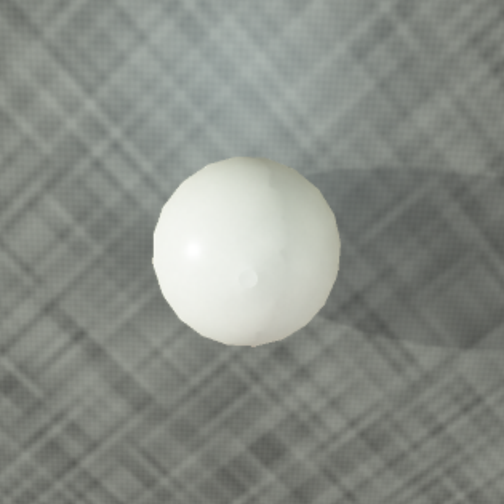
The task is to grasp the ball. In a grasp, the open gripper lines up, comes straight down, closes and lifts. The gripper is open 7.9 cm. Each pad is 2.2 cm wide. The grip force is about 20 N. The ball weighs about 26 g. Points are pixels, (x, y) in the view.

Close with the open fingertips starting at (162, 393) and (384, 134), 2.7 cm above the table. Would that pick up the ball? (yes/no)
yes
